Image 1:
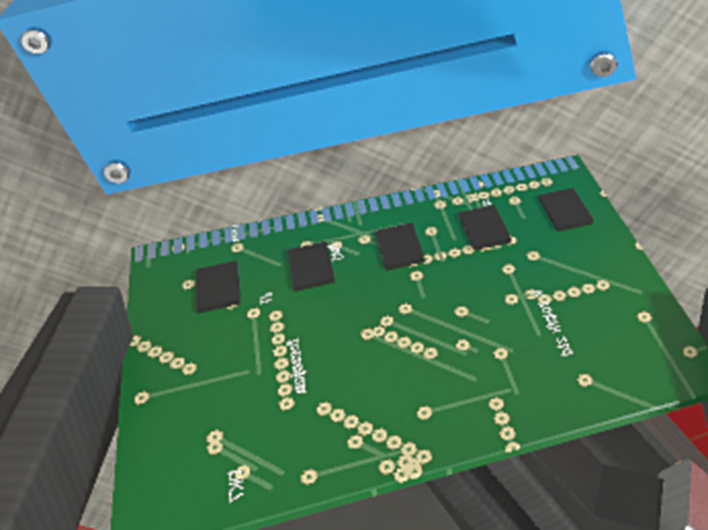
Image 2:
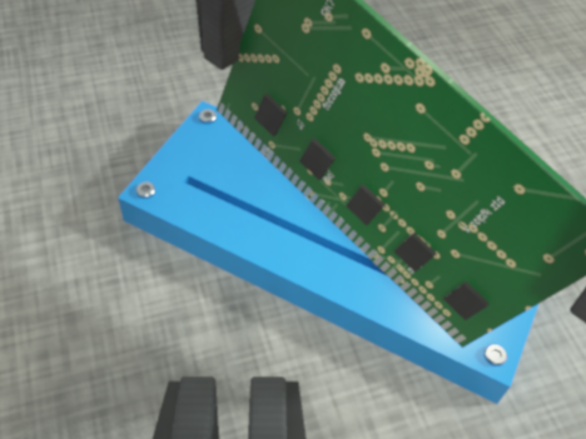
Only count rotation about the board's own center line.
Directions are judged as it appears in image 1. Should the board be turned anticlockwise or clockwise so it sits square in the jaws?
clockwise
